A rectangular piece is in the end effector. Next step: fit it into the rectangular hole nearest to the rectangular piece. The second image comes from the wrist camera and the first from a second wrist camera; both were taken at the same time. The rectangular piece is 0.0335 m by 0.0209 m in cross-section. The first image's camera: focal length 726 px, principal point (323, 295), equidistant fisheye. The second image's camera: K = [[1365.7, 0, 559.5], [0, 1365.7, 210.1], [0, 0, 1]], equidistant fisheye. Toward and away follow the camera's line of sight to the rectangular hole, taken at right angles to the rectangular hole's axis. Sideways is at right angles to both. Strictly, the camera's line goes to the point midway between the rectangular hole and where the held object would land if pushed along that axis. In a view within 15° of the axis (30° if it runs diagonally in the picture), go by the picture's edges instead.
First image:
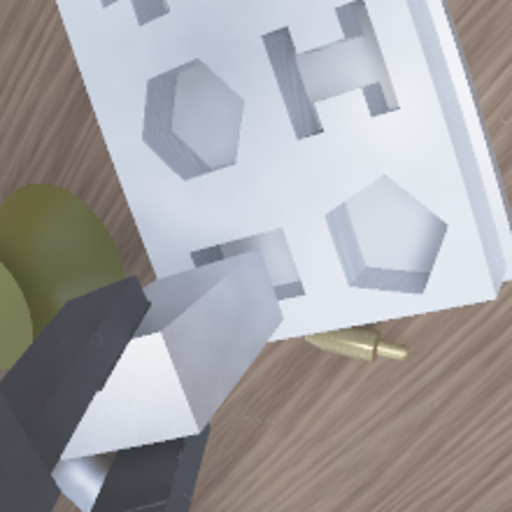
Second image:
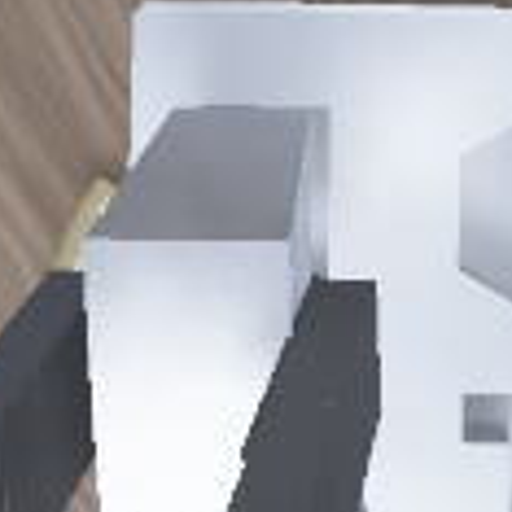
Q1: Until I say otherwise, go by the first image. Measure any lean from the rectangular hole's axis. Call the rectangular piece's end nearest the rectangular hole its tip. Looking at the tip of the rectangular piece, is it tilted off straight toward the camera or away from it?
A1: Away

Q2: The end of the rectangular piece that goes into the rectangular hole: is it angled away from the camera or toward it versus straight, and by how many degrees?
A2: Away from the camera, 12°

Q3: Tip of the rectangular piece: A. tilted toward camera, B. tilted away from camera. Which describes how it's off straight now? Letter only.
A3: B
